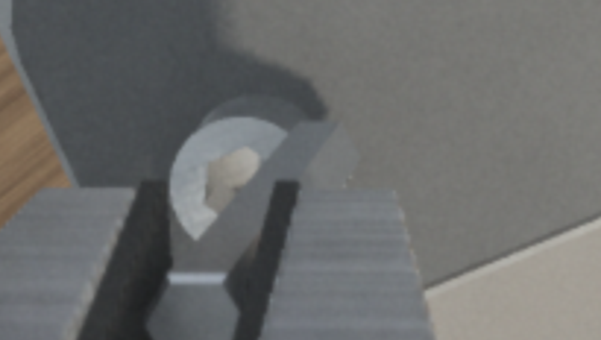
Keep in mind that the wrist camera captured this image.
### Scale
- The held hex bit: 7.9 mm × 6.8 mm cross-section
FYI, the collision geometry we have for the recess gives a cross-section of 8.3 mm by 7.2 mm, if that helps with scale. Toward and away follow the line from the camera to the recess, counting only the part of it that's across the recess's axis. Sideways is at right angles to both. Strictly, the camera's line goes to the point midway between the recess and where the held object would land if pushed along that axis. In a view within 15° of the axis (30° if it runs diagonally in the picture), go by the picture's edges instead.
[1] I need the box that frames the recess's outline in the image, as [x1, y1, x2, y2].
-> [204, 148, 281, 227]
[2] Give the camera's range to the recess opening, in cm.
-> 19.0 cm
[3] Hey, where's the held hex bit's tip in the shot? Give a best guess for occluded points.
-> (321, 155)
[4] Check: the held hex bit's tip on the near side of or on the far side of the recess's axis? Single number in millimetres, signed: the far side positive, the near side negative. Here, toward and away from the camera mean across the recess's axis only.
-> -7.0
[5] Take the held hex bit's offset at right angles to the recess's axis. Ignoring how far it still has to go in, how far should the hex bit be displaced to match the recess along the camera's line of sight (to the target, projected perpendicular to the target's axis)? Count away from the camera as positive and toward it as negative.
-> +7.0 mm
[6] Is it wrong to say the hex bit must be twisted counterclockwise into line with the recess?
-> No
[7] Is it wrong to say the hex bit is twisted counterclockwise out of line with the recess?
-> Yes
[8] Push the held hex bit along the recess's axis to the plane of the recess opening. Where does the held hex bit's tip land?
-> (323, 151)
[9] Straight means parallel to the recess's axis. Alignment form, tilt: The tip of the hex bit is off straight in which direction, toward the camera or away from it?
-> The tip is off straight by 2° away from the camera.
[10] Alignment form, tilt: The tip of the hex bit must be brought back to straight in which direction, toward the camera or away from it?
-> The tip must be brought back 2° toward the camera.
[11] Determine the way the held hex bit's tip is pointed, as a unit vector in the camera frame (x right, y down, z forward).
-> [0.04, -0.10, 0.99]
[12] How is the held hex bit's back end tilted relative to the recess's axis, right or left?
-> Left
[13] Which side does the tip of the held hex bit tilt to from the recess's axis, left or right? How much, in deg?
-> 3 degrees right
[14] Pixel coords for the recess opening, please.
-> (242, 188)
